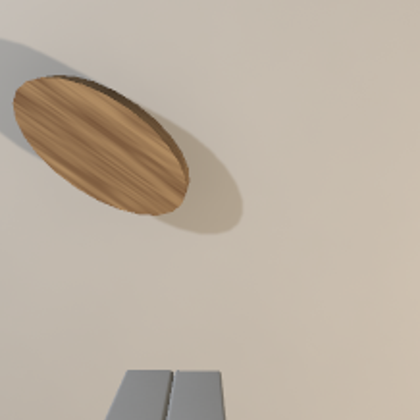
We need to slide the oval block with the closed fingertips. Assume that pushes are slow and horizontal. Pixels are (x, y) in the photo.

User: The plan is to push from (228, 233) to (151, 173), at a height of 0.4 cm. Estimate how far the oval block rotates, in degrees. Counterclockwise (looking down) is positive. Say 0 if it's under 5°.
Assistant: 0
